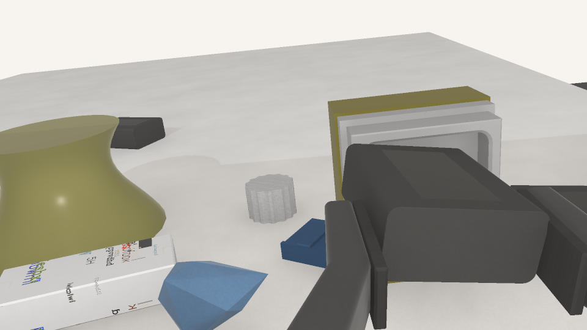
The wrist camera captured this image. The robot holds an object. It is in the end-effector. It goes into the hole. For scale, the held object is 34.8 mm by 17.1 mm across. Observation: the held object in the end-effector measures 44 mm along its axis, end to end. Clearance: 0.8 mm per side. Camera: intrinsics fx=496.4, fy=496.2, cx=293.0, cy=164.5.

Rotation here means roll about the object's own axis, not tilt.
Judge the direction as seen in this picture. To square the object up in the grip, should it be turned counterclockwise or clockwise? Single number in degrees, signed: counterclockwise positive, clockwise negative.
+8

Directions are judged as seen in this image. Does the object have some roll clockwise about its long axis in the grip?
Yes

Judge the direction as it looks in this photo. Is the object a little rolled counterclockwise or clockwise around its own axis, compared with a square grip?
Clockwise

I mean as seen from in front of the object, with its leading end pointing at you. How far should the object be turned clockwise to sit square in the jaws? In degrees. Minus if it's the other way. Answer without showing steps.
+8
